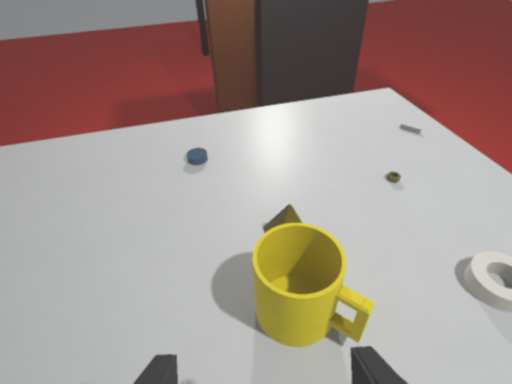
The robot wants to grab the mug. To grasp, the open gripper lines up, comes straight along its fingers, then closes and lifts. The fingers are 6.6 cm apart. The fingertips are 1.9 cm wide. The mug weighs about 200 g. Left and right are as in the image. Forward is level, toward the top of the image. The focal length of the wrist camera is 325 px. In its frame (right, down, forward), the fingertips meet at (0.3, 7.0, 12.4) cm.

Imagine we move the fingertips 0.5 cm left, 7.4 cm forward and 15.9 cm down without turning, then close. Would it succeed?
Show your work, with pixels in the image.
Open fingertips: (222, 355) and (298, 352)
Their height above the table: 0.9 cm
Way in: clear.
Between the pads: nothing. They close 0.4 cm short of it.
Answer: No.

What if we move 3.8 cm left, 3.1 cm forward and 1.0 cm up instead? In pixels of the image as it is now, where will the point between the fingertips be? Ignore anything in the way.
(174, 290)

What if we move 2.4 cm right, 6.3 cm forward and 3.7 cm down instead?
(303, 284)

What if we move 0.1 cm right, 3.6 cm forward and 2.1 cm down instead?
(266, 314)
